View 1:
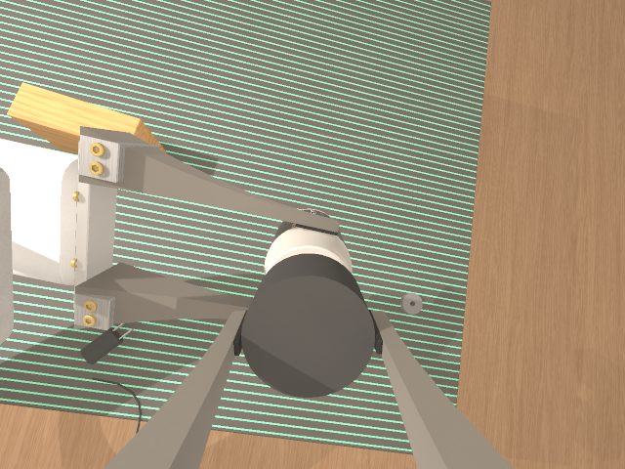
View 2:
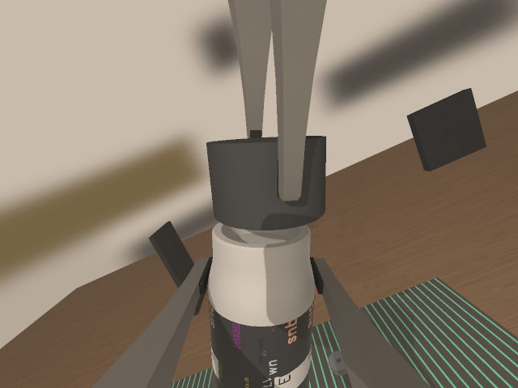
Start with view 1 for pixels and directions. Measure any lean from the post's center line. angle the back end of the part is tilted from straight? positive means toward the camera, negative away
+3°

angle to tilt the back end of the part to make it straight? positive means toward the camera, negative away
-3°

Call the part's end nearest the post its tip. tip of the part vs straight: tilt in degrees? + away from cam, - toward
+3°

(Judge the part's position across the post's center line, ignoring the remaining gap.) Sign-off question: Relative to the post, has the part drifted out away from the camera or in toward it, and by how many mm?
Out away from the camera, 3.6 mm
